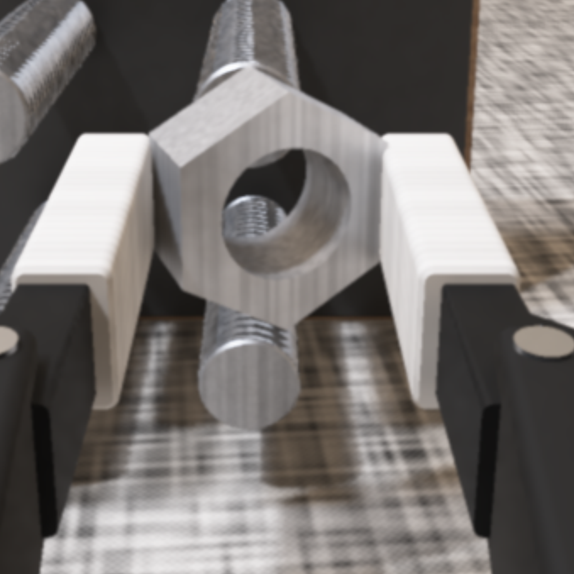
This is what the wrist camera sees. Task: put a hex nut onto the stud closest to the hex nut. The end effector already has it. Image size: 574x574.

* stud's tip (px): [247, 116]
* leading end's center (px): [247, 178]
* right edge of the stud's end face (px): [299, 119]
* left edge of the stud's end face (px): [196, 114]
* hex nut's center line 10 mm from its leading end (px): [276, 204]
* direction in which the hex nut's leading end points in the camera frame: [-0.36, -0.28, 0.89]
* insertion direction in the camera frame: [0.00, -0.28, 0.96]
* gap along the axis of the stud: 16.1 mm
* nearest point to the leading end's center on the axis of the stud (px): [245, 151]
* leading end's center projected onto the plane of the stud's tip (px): [249, 141]
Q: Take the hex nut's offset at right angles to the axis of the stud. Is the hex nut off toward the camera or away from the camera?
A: away from the camera
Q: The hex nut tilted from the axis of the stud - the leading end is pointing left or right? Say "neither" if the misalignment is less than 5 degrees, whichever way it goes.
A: left
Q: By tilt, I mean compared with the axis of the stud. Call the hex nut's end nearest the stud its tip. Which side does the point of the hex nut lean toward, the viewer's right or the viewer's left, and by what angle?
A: The viewer's left, 21°
